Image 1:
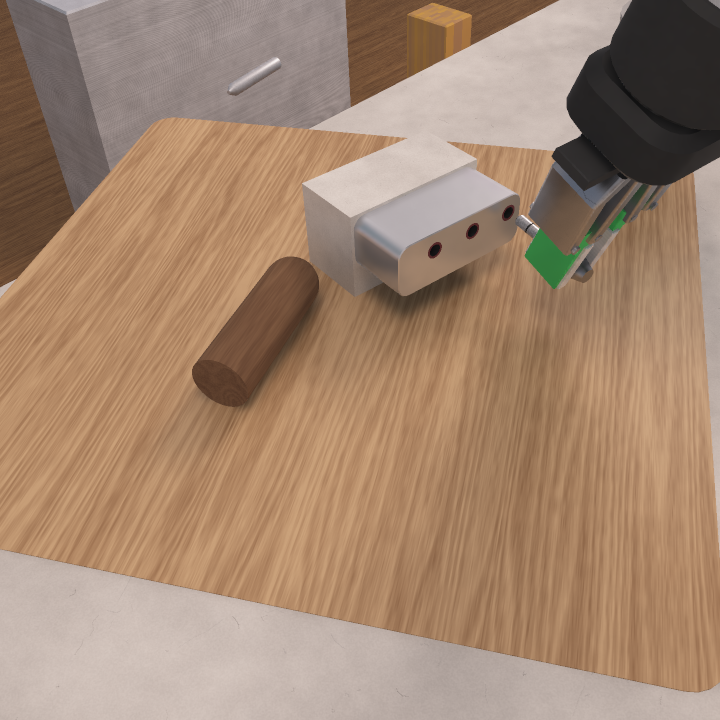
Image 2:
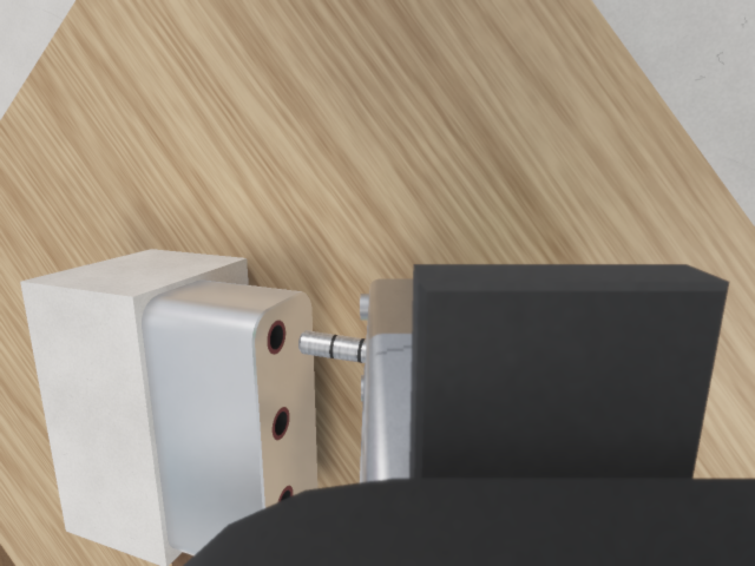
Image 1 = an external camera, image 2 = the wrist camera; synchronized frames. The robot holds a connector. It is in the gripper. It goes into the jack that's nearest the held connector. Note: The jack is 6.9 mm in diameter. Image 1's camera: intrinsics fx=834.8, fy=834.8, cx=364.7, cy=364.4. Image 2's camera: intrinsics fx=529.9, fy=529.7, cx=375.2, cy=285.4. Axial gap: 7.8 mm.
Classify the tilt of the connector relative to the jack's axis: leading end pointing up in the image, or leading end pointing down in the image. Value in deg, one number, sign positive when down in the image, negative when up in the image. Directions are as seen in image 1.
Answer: -8
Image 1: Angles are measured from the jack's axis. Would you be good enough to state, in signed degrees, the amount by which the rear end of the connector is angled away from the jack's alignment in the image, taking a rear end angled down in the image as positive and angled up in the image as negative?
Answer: +8°
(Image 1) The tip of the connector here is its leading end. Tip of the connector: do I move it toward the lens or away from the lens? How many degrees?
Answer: Away from the lens, 3°
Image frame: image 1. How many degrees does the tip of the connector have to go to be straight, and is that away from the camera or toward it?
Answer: 3°, away from the camera
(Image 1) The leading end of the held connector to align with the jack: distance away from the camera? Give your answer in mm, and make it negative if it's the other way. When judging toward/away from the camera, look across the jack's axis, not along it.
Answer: +0.1
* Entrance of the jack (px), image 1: [508, 212]
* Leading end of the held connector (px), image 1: [518, 218]
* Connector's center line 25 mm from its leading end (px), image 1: [550, 245]
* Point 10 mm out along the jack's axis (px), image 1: [521, 220]
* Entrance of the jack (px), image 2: [276, 337]
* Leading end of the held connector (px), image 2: [301, 341]
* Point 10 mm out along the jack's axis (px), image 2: [308, 342]
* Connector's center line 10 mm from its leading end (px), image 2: [336, 346]
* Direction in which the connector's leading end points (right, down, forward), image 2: [-0.97, -0.12, 0.22]
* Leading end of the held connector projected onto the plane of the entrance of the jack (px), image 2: [276, 337]
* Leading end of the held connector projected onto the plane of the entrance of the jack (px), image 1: [508, 212]
